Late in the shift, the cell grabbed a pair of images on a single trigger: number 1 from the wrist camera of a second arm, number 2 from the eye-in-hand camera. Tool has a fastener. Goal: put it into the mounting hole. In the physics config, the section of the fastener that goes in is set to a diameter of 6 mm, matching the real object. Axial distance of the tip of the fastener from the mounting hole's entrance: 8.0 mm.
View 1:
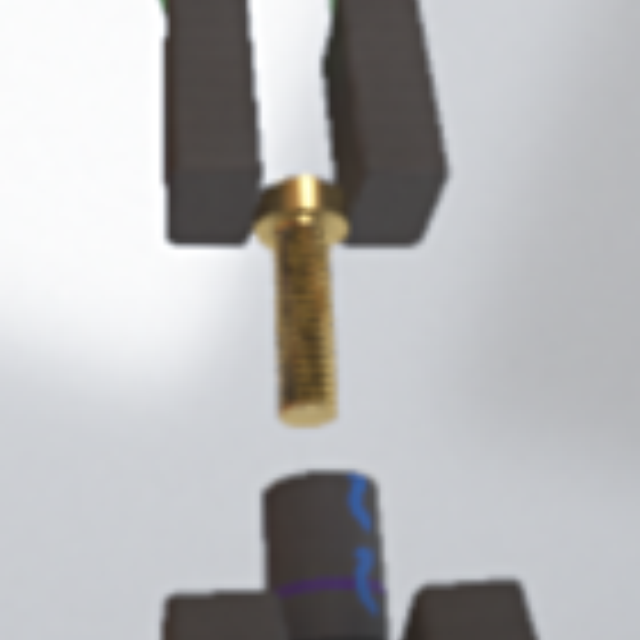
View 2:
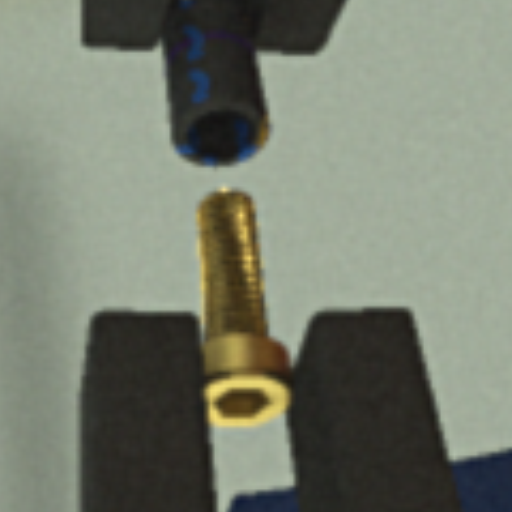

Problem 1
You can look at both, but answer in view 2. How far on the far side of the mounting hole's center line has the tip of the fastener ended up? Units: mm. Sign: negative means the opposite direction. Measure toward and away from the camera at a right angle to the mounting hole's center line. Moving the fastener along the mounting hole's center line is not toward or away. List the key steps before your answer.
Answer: View 2: leading end at (225, 207), mounting hole at (221, 135)
View 1: leading end at (308, 417), mounting hole at (318, 488)
Let g be the gap along the axis, d the offset away from view 2's camera, and s the offset to the right in view 2
s ≈ -0.5 mm
In view 2 it looks 7.4 mm out along the axis: 0.7 g + 0.72 d = 7.4
In view 1 it looks 6.7 mm out along the axis: 0.94 g - 0.31 d + 0.14 s = 6.7
Solving: g = 8.0 mm, d = 2.5 mm
Answer: 2.5
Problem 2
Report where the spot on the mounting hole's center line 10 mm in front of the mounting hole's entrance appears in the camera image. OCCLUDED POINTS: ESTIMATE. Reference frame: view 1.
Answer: (311, 386)
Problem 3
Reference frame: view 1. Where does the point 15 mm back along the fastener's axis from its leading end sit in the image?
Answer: (302, 277)
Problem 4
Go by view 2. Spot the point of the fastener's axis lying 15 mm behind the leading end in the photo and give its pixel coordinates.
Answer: (235, 321)
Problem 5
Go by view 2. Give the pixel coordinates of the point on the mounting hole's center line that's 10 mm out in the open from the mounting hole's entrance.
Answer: (230, 203)
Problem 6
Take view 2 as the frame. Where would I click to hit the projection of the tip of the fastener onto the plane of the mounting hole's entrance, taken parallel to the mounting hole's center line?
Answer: (218, 153)
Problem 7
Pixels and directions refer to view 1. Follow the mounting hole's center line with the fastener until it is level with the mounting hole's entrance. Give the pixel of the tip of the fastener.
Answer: (313, 498)
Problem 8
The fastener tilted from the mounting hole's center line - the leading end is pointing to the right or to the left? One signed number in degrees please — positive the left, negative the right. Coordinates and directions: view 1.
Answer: 2
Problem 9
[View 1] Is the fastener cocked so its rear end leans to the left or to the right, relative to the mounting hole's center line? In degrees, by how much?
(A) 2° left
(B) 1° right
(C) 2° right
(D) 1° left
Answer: C
